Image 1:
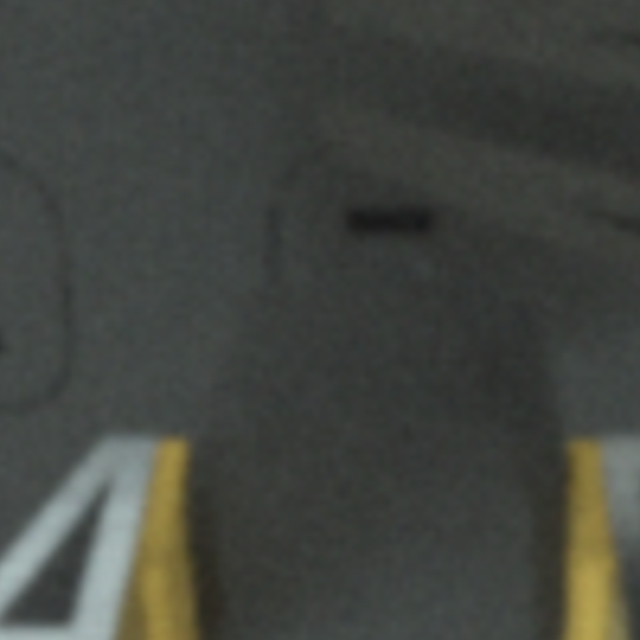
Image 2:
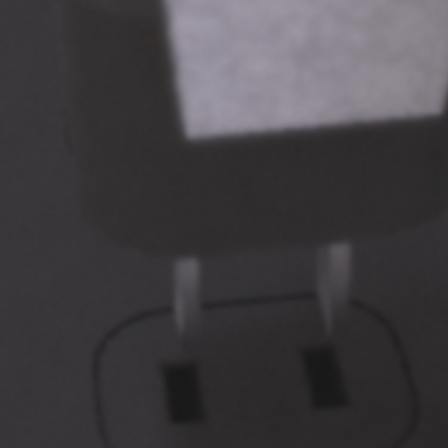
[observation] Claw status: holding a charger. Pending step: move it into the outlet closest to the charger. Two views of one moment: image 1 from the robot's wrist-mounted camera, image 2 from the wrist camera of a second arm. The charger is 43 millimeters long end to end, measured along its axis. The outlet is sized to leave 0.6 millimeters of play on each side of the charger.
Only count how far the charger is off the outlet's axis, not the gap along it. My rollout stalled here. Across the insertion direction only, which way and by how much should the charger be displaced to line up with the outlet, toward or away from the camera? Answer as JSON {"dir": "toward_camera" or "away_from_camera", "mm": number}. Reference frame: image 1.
{"dir": "away_from_camera", "mm": 0.8}
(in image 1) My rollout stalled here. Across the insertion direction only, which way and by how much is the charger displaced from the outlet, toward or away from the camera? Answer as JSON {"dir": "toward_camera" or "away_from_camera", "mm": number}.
{"dir": "toward_camera", "mm": 0.8}
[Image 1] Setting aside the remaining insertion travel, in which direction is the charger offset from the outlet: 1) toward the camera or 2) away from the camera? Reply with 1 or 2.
1
